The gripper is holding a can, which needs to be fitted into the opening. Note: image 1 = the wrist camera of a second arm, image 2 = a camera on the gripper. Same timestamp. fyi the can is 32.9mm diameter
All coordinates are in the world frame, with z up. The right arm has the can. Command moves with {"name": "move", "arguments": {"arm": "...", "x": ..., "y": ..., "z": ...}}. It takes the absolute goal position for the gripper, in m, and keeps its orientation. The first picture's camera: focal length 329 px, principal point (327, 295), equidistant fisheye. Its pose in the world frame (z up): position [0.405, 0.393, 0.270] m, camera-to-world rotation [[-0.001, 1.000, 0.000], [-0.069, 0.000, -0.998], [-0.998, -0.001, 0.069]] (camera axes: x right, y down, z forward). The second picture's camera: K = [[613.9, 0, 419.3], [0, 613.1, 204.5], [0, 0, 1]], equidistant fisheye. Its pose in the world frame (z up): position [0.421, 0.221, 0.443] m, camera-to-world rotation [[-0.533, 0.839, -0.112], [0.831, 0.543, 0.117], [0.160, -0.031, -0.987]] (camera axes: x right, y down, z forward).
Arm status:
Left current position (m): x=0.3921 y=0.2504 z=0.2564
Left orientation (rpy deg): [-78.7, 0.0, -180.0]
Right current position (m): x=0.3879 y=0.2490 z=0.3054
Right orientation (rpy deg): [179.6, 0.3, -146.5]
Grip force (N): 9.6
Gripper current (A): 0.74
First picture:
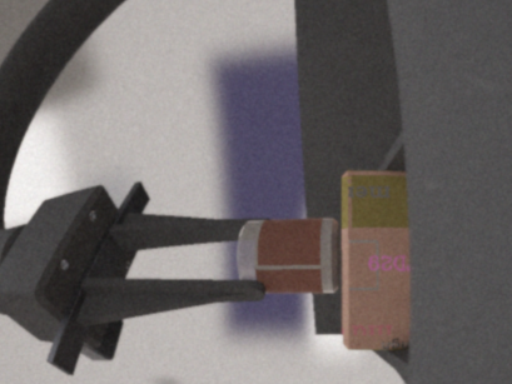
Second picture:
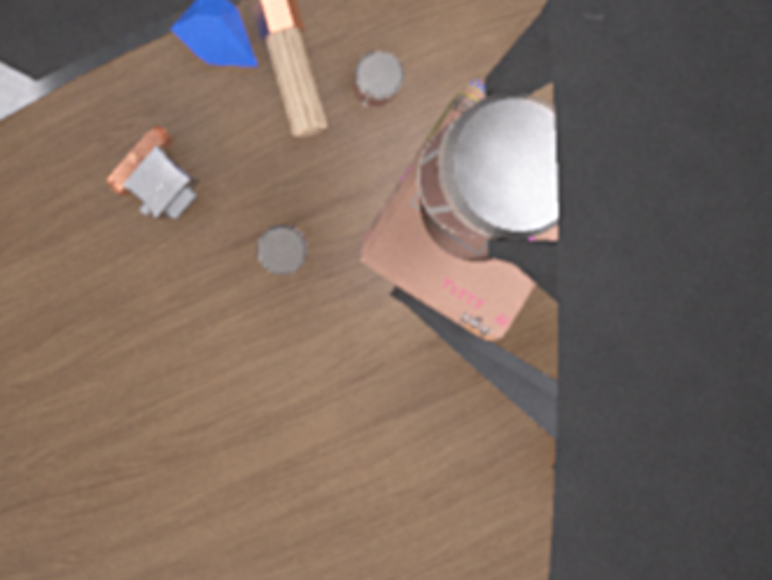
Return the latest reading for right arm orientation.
[179.6, 0.3, -146.5]
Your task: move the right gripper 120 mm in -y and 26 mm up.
{"name": "move", "arguments": {"arm": "right", "x": 0.3879, "y": 0.1290, "z": 0.3314}}
